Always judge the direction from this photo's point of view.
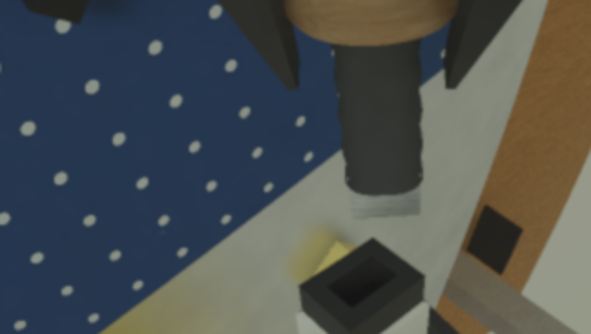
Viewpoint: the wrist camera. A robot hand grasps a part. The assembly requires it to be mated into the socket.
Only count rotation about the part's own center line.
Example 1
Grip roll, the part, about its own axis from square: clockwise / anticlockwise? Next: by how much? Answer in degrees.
0°
